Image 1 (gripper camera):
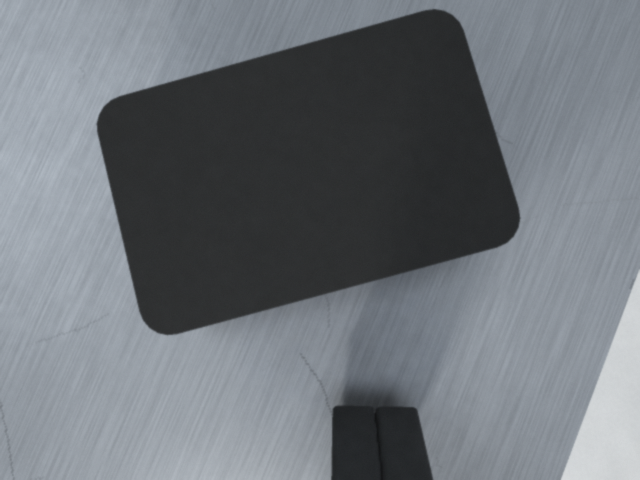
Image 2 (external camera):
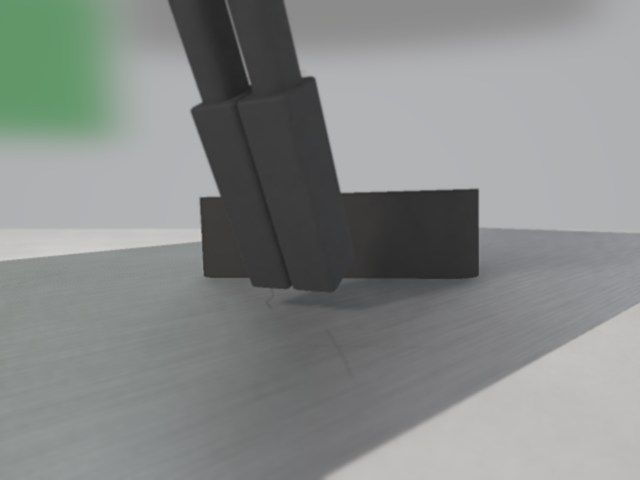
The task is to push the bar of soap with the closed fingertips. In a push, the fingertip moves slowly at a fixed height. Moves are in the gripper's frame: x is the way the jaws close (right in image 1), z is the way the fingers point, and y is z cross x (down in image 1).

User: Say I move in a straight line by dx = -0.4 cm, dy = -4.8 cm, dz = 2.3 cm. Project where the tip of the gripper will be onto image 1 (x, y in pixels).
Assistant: (357, 226)

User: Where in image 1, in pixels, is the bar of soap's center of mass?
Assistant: (306, 181)

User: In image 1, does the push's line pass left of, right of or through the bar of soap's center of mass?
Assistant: Right of it

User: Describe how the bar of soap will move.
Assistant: It slides, and turns counterclockwise by about 5° (seen from above).
